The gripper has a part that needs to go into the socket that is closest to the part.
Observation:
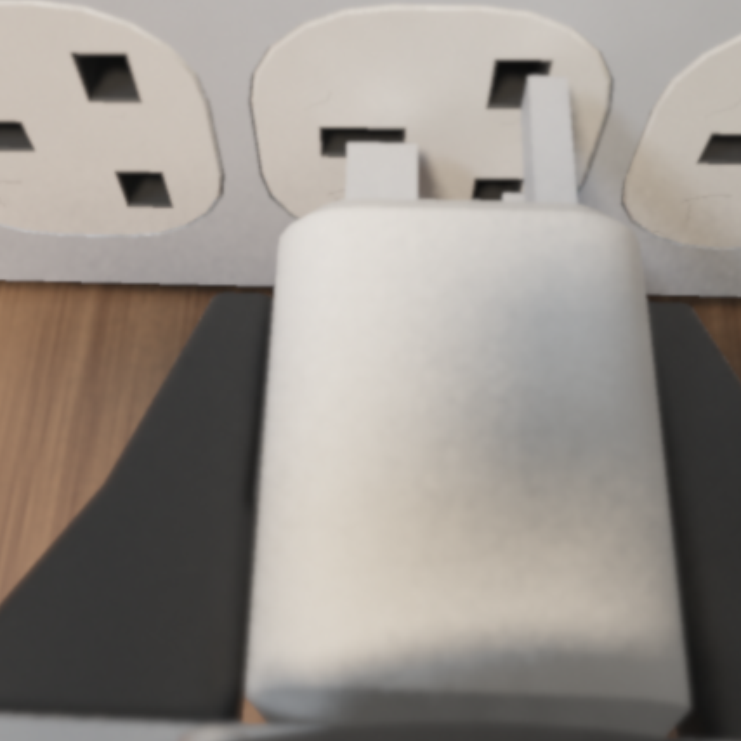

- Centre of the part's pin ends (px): [446, 151]
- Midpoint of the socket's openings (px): [425, 144]
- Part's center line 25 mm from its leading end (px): [448, 345]
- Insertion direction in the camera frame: [0.04, -0.89, 0.45]
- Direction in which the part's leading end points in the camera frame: [0.04, -0.89, 0.45]
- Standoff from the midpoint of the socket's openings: 2.0 mm
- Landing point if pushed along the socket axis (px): [446, 137]
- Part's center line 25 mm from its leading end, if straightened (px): [448, 345]
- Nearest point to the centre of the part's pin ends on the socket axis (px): [425, 157]

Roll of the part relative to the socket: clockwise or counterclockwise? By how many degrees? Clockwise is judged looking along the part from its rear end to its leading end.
0°

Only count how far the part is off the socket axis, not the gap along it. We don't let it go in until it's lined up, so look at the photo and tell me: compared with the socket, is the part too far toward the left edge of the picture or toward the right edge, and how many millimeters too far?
Toward the right edge, 2.4 mm

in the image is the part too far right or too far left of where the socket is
too far right

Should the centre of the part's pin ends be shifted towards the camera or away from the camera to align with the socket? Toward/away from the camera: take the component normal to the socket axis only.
Away

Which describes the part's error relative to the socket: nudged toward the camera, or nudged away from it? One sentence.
It's nudged toward the camera.
